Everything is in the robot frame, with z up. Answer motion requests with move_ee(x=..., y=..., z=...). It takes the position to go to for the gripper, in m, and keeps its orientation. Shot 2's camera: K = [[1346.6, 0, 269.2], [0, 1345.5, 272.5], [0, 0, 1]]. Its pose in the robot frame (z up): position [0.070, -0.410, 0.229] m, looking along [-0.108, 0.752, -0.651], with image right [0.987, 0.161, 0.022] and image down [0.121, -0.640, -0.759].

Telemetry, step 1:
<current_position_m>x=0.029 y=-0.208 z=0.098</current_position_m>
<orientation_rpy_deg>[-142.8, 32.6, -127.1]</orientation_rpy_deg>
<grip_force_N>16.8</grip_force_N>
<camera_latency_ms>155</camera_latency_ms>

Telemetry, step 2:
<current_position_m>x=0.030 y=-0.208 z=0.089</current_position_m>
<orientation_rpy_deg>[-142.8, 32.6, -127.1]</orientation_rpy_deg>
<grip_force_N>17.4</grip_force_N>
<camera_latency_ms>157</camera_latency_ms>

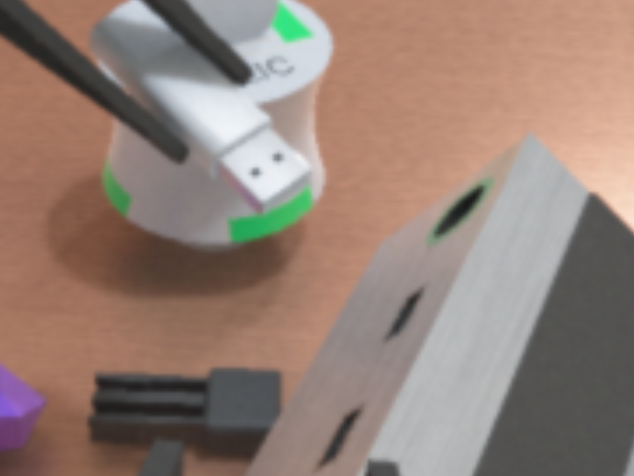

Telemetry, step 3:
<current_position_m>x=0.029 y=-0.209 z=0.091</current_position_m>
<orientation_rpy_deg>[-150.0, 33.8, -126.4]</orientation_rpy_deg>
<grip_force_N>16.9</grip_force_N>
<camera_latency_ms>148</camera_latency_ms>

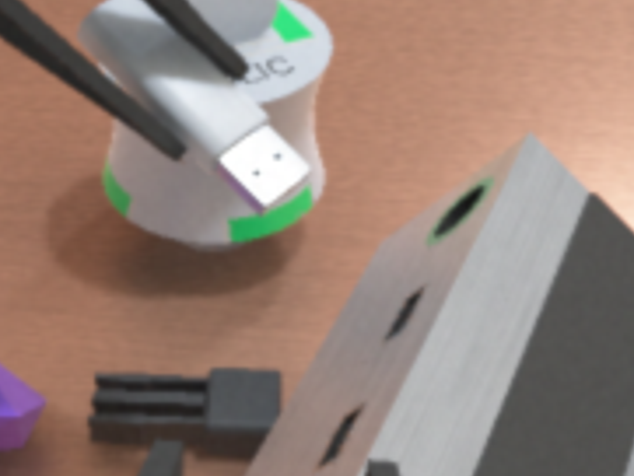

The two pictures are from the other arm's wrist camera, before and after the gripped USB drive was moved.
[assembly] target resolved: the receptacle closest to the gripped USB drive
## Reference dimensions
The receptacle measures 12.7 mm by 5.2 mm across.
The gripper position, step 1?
x=0.029 y=-0.208 z=0.098

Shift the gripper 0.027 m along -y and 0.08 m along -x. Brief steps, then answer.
Now at x=0.029 y=-0.209 z=0.091
Move by x=-0.080 y=-0.027 z=0.000
x: 0.029 - 0.080 = -0.051
y: -0.209 - 0.027 = -0.236
z: 0.091 + 0.000 = 0.091
Final answer: move_ee(x=-0.051, y=-0.236, z=0.091)
